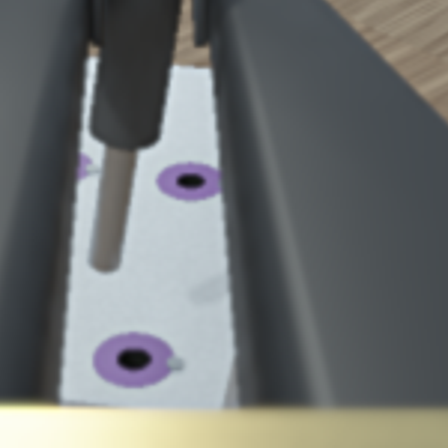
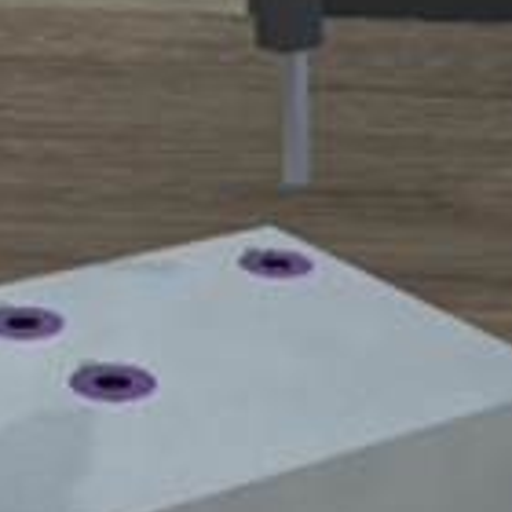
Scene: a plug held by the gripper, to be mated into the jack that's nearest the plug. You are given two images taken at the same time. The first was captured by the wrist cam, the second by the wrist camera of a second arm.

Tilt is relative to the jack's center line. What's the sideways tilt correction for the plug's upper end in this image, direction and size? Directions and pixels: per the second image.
Right, 6.1°
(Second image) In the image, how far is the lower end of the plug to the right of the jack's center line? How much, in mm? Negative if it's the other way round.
2
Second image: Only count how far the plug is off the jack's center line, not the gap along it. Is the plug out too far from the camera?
No
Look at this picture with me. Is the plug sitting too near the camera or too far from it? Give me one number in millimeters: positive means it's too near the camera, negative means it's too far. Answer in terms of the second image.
+3 mm
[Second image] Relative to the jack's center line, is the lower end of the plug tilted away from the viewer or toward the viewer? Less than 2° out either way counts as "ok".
Toward
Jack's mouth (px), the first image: [134, 359]
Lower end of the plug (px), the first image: [103, 266]
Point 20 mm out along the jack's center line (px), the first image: [133, 212]
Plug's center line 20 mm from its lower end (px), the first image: [126, 115]
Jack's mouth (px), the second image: [276, 263]
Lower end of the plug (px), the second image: [296, 185]
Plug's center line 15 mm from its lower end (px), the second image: [290, 68]
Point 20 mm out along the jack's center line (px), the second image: [285, 116]
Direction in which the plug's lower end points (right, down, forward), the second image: [0.05, 0.98, 0.20]
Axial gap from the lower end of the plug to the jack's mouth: 12 mm
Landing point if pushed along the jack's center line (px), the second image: [290, 273]
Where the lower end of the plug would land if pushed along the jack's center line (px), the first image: [104, 352]
